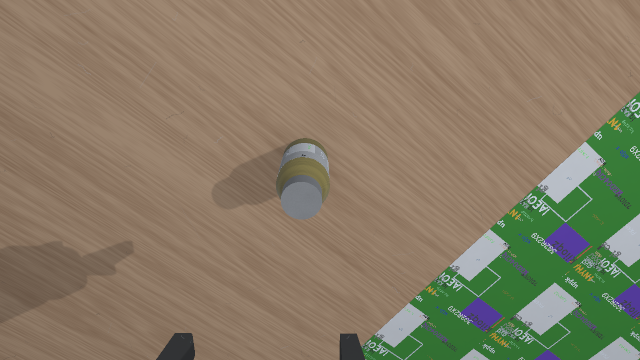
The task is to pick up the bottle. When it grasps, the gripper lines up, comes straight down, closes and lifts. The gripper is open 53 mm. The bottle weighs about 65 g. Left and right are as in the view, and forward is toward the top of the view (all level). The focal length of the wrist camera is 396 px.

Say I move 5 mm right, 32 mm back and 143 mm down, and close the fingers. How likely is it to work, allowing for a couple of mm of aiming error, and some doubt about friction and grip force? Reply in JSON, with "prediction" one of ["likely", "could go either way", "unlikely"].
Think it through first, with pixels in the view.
Open fingertips: (263, 230) and (336, 230)
Their height above the table: 73 mm
Way in: clear.
Between the pads: nothing. They close 10 mm to the side of it.
Answer: {"prediction": "unlikely"}
